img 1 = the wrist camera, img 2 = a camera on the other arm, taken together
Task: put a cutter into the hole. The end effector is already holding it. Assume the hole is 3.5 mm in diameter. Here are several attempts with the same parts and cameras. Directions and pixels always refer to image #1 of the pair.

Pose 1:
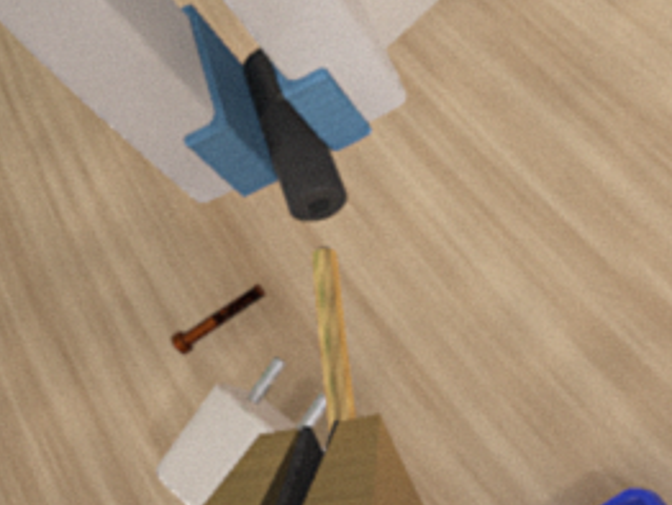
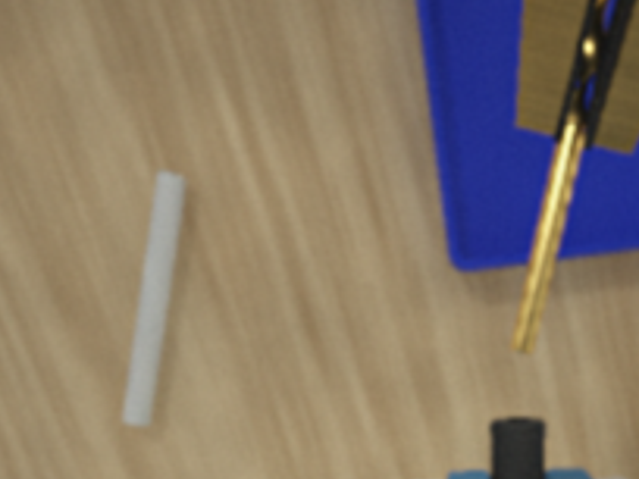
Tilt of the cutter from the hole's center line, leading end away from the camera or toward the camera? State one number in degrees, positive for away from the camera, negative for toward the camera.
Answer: -2

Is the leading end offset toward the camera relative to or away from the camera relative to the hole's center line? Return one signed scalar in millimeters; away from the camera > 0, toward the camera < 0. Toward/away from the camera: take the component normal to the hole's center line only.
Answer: -5.3

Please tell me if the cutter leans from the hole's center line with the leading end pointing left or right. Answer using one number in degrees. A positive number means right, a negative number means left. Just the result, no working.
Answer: +13

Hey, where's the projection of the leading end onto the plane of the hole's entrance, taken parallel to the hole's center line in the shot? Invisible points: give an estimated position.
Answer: (301,189)

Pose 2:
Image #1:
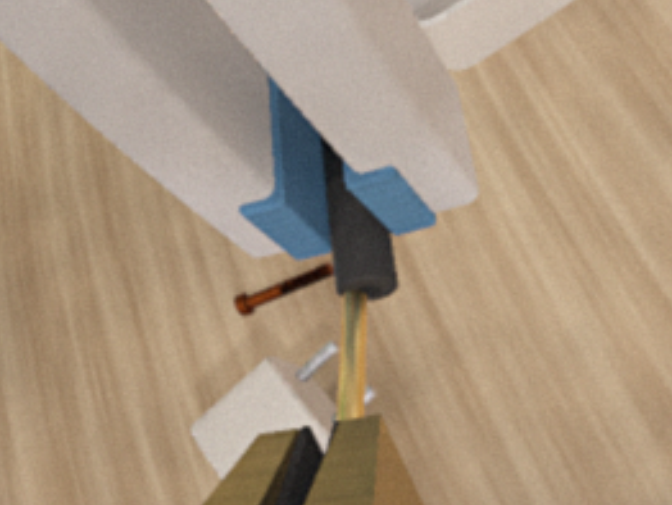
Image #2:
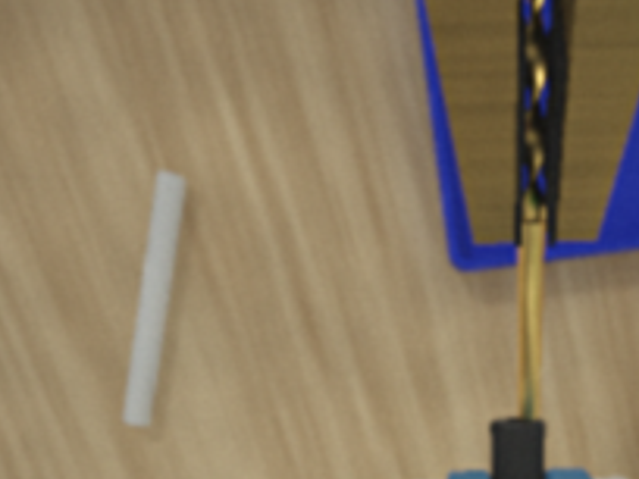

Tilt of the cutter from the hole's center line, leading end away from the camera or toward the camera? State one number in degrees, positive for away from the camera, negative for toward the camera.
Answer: +21

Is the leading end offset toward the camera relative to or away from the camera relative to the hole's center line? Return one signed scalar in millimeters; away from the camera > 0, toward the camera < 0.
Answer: 0.0

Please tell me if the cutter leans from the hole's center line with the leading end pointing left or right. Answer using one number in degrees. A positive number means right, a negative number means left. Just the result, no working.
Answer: +6

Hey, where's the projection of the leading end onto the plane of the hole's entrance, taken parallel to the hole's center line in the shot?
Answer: (354,292)

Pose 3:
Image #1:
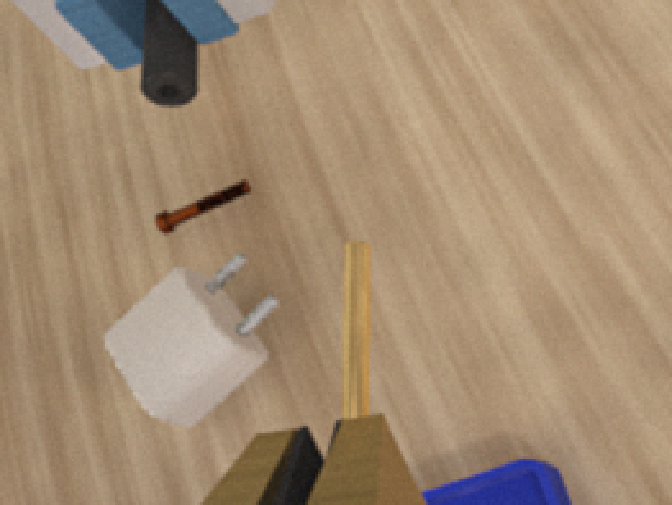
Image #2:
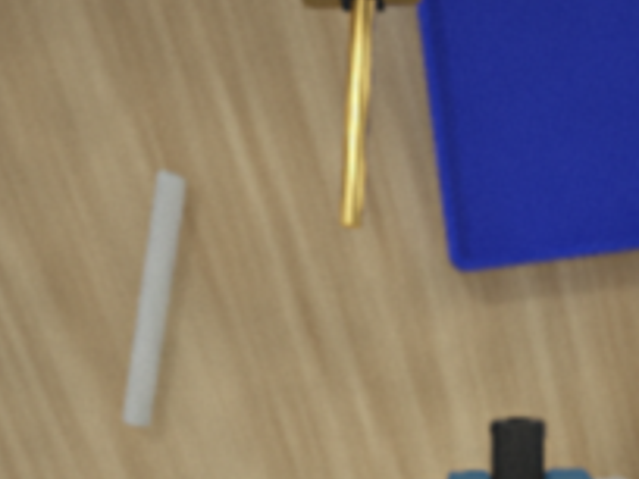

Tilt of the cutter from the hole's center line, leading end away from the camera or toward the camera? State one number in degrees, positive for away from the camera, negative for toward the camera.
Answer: -3

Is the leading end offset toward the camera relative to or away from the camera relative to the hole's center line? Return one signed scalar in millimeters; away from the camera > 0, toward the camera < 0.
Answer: -4.5

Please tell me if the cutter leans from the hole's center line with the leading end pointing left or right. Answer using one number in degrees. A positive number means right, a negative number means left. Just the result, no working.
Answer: +7

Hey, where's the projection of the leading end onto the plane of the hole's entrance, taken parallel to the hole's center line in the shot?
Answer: (338,71)

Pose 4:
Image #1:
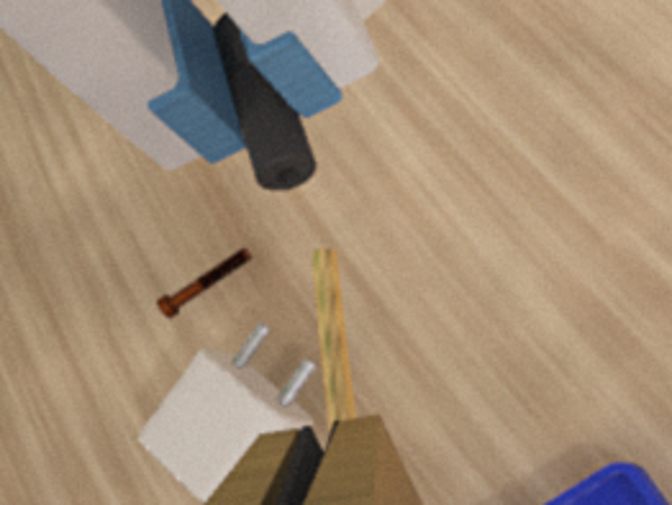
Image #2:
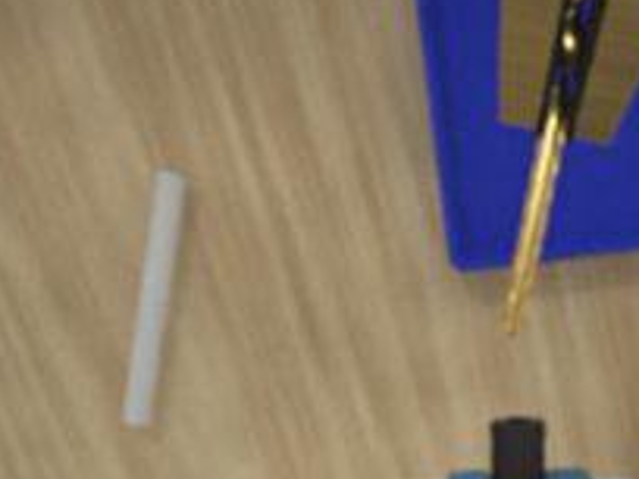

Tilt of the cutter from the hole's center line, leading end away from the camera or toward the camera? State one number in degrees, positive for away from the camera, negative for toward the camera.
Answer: 0

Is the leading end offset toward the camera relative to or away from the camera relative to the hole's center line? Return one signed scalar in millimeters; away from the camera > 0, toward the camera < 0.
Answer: +0.9

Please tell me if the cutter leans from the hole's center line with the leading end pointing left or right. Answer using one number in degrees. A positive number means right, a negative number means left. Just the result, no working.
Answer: +13

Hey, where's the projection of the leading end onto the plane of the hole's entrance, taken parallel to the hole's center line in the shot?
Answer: (297,175)
